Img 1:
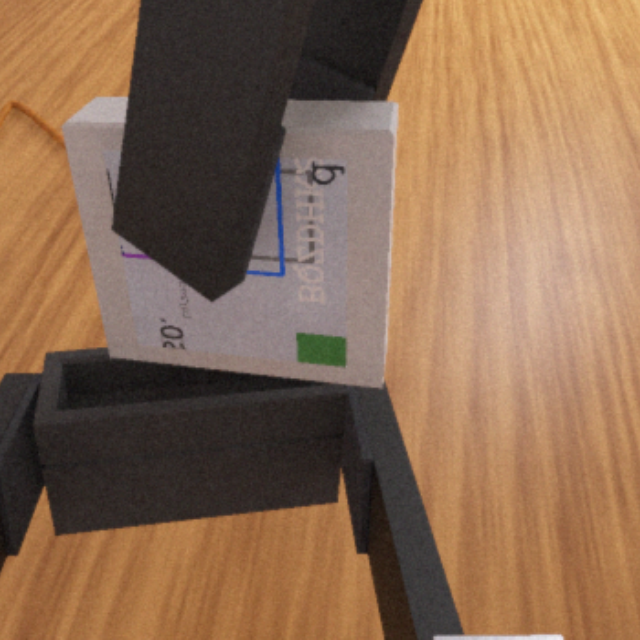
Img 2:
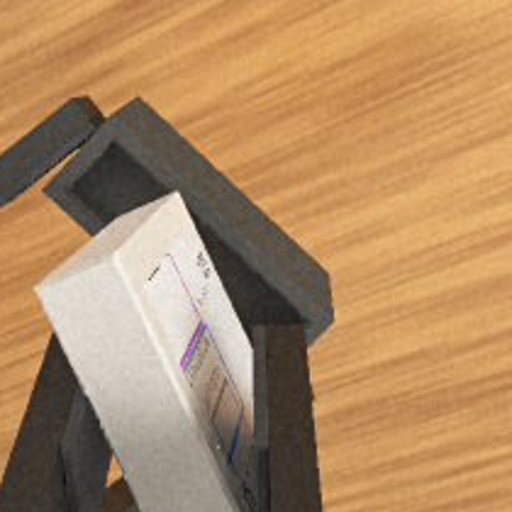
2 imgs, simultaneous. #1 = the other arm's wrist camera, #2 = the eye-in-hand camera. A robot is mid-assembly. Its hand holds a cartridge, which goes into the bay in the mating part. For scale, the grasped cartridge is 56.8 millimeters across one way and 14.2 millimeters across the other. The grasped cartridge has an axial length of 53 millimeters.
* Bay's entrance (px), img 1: (190, 371)
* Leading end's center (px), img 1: (248, 351)
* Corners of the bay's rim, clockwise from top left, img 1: (62, 361), (310, 339), (325, 382), (55, 408)
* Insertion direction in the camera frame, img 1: [0.00, 0.87, 0.48]
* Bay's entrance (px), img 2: (187, 256)
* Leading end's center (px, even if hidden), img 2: (205, 326)
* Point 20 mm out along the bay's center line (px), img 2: (175, 286)
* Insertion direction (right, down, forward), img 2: [0.08, -0.15, 0.99]
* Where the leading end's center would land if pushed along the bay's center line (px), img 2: (209, 311)
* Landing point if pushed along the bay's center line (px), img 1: (247, 384)
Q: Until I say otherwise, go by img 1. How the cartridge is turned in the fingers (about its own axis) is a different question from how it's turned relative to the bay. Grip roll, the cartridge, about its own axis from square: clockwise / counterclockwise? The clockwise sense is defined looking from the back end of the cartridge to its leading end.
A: Counterclockwise
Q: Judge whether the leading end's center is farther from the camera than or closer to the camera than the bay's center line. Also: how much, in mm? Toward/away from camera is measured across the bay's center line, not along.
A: 4.6 mm closer
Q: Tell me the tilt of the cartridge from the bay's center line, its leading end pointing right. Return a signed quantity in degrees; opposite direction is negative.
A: 3.8
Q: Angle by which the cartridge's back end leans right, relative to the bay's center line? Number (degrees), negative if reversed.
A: -3.8
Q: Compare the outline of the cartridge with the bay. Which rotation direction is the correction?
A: Counterclockwise
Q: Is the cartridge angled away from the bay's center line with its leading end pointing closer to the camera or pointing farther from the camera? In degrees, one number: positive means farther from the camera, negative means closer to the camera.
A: 0.3
